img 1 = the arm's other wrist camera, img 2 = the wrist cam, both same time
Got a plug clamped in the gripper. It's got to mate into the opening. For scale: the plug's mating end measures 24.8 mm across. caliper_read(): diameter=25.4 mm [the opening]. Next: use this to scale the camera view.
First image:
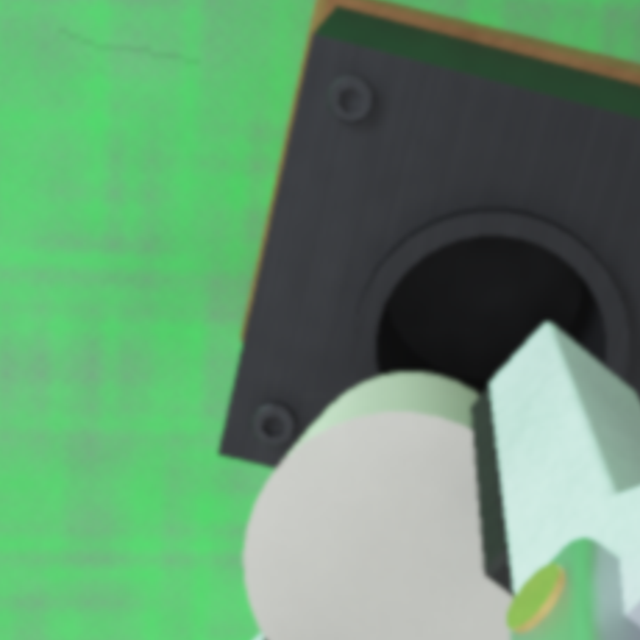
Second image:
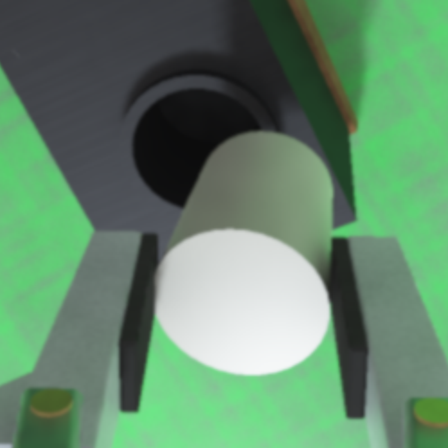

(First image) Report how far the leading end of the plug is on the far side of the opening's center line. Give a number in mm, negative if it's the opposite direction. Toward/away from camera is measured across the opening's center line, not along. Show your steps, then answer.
The first image: leading end at (411, 481), opening at (490, 349)
The second image: leading end at (266, 189), opening at (198, 151)
Let g be the gap along the axis, d the offset away from the first image's camera, and s the offset to the right in the first image
s ≈ -8.9 mm
In the first image it looks 12.5 mm out along the axis: 0.27 g + 0.96 d + 0.09 s = 12.5
In the second image it looks 3.7 mm out along the axis: 0.43 g - 0.73 d - 0.53 s = 3.7
Solving: g = 14.3 mm, d = 9.8 mm
Answer: 9.8
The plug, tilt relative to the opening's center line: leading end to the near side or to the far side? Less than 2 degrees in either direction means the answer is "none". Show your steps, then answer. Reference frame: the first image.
Leading end at (411, 481)
30 mm back along its center line: (400, 559)
If it were straight, that would be at (406, 601)
The difference has a component of 40.9 px to the near side
At about 10.78 px/mm, that's 40.9 / 10.78 = 3.8 mm
Its back end leans asin(3.8 / 30) = 7° that way, so its leading end points to the far side
Answer: far side
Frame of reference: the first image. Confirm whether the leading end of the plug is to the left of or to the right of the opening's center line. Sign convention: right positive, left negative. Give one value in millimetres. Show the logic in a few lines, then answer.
Leading end at (411, 481), opening at (490, 349)
Gap along the axis ≈ 14.5 mm
Pushed straight in, it lands at (413, 436)
Its miss has a component of 80.2 px left
Scale that way ≈ 9.06 px/mm
Offset = 80.2 / 9.06 = 8.9 mm
Answer: -8.9
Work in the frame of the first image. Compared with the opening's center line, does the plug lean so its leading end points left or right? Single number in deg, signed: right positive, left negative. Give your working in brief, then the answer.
Leading end at (411, 481)
30 mm back along its center line: (400, 559)
If it were straight, that would be at (406, 601)
The difference has a component of 4.7 px left
At about 11.7 px/mm, that's 4.7 / 11.7 = 0.4 mm
Its back end leans asin(0.4 / 30) = 1° that way, so its leading end points right
Answer: 1
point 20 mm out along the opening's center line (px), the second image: (187, 200)
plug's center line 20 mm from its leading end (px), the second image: (250, 257)
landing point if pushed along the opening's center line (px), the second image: (269, 153)
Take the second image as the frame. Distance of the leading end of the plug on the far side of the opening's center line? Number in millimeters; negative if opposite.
-1.8
